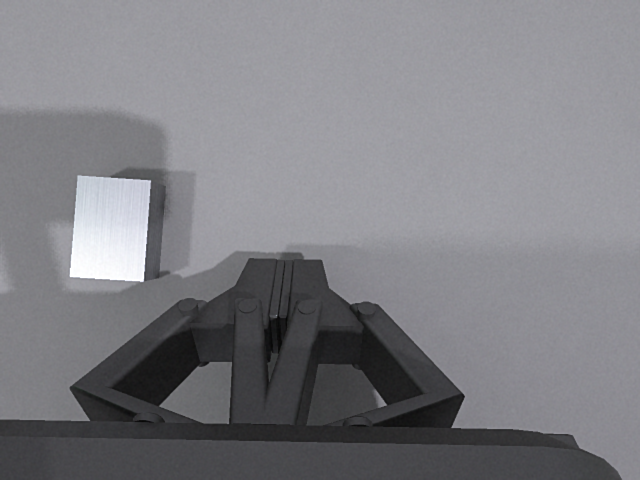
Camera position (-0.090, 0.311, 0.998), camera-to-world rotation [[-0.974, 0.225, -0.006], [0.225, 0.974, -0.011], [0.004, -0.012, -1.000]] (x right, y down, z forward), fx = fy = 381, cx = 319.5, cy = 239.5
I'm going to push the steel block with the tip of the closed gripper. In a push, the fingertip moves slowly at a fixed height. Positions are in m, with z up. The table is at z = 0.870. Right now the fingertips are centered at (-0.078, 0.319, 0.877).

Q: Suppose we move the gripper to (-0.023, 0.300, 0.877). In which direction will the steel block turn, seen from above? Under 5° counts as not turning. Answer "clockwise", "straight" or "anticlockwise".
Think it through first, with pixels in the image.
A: The push goes from (286, 278) to (102, 258).
In the image, it goes mostly left.
The center of mass is at (120, 229).
The push's line passes below the center of mass.
Pushing left, below the center of mass, turns it clockwise.
Answer: clockwise
